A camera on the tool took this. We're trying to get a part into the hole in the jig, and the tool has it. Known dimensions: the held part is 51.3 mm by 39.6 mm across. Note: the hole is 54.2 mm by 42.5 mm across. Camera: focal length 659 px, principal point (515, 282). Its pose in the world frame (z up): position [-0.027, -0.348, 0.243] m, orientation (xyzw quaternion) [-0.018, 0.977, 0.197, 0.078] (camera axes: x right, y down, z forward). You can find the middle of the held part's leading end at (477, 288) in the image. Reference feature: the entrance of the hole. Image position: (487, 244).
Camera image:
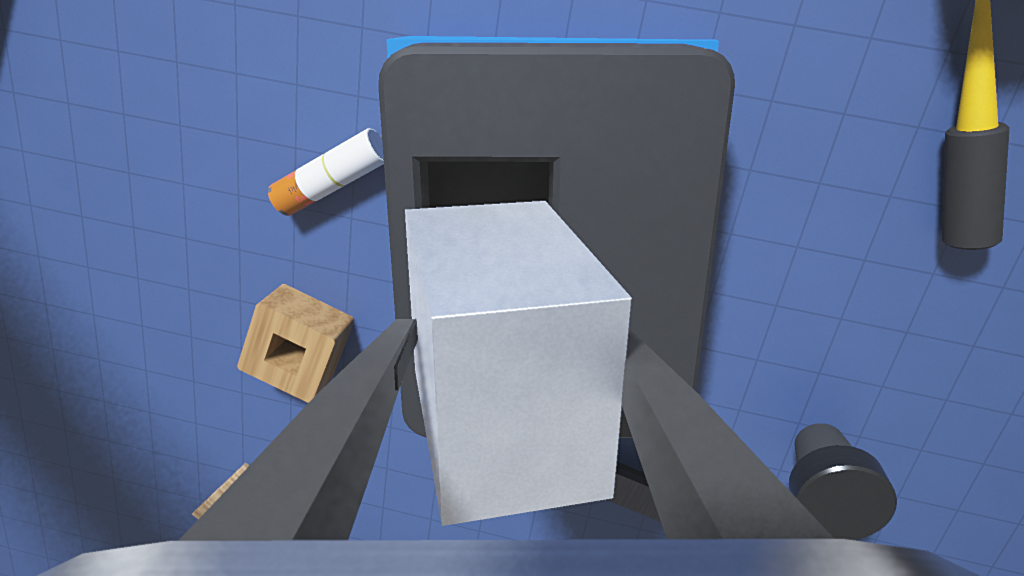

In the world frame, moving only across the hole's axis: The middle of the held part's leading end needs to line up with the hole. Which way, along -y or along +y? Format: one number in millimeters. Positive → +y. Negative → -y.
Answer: -4.2
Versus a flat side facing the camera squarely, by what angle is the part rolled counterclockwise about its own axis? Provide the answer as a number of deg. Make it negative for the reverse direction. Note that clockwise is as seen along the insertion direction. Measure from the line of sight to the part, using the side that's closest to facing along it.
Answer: -20
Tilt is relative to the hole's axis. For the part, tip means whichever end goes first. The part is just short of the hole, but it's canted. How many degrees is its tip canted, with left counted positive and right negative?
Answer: +13°
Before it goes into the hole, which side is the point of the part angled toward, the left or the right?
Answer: It's angled toward the left.
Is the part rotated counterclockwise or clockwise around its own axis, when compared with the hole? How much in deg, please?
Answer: 0°
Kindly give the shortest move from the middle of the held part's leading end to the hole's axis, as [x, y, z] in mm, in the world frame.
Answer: [-2.1, -4.2, -0.4]
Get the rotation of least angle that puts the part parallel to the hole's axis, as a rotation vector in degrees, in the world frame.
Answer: [2, 12, 0]
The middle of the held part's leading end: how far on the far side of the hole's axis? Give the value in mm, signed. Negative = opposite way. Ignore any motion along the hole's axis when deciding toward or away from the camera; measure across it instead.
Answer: 4.4
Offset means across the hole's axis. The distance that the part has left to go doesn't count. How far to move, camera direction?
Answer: 4.4 mm toward the camera.
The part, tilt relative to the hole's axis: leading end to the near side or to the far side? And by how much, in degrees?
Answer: 0°
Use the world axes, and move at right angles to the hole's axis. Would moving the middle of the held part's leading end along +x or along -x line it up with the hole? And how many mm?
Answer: -x, 2.1 mm
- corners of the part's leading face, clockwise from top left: (404, 209), (545, 200), (540, 356), (415, 370)
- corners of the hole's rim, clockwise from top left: (418, 162), (554, 163), (549, 318), (426, 318)
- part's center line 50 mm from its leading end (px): (516, 379)
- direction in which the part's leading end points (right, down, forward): [-0.22, -0.41, 0.89]
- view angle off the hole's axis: 20°
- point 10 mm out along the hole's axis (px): (486, 255)
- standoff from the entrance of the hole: 26.7 mm
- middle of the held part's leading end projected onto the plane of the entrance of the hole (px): (481, 256)
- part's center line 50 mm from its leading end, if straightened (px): (468, 376)
